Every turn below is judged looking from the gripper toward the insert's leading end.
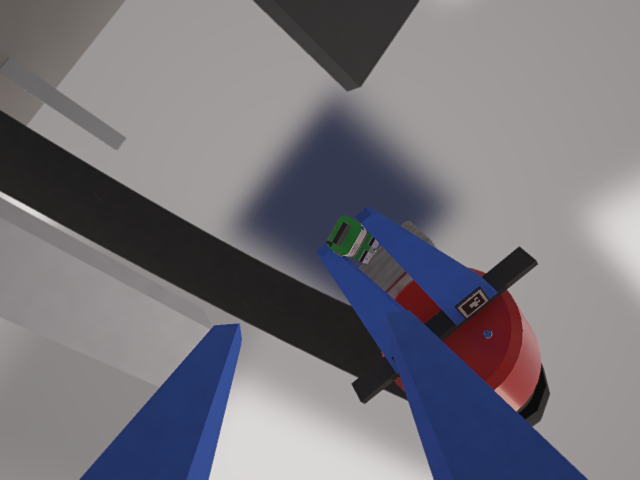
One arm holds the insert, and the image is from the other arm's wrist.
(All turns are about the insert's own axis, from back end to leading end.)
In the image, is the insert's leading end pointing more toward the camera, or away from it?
toward

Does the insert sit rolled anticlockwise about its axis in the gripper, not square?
no
